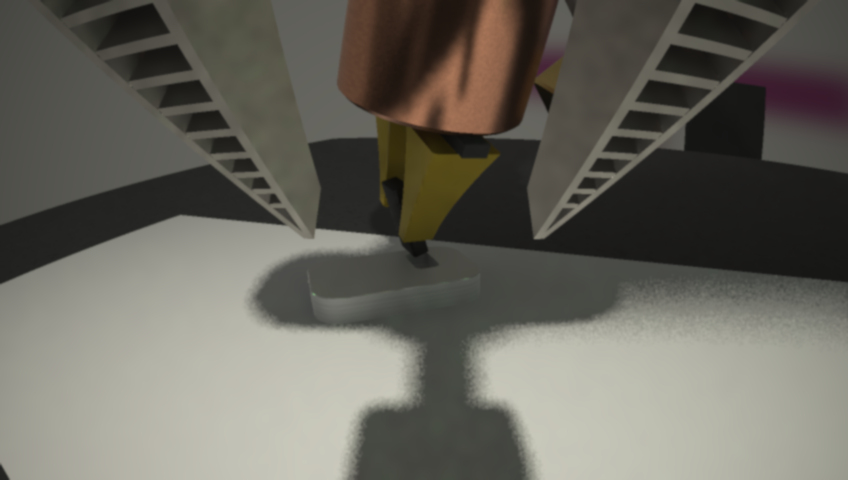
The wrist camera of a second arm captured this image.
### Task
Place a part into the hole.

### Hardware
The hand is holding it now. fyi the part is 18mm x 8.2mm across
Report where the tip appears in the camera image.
[414, 248]
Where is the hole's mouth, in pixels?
[421, 260]
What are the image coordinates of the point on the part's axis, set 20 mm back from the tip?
[404, 213]
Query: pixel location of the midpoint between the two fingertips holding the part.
[404, 219]
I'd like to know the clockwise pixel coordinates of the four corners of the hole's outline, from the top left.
[403, 254], [426, 251], [441, 265], [416, 269]
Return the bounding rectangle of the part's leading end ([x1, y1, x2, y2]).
[401, 238, 429, 258]
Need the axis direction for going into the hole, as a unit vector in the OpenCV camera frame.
[0.03, 0.95, 0.31]
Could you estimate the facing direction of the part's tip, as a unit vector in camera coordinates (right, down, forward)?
[0.26, 0.84, 0.48]
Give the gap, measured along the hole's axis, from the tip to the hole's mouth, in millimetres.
3 mm
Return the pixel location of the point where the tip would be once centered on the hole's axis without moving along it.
[421, 254]
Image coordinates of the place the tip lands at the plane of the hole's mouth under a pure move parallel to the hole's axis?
[415, 253]
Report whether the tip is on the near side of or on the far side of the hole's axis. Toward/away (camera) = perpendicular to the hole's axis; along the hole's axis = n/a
Far side
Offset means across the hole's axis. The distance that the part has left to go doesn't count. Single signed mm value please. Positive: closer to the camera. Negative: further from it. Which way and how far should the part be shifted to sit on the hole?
9
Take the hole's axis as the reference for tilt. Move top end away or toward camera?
away
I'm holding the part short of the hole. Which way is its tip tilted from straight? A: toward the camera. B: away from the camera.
B
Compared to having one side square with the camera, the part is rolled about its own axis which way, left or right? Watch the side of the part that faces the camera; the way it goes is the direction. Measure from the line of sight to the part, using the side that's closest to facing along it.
Right
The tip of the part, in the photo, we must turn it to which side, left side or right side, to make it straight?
left
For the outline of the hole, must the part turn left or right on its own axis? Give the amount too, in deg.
Left, 6°
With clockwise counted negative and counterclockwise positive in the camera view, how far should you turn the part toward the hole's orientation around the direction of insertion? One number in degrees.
-6°
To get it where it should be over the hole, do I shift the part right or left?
right
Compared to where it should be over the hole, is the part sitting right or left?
left
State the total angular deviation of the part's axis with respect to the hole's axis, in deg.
17°
